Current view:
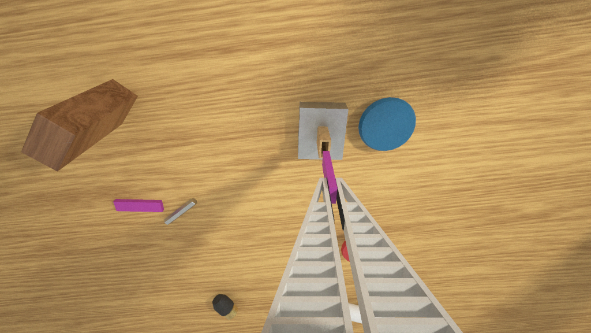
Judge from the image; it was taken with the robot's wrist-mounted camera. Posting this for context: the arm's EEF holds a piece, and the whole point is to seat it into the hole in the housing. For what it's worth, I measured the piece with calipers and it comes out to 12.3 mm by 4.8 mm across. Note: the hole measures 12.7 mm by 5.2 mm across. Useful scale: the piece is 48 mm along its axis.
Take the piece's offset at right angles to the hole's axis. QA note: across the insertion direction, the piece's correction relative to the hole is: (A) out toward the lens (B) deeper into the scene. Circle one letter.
A

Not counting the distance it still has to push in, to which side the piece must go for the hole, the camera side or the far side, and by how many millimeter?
To the camera side, 3.3 mm.
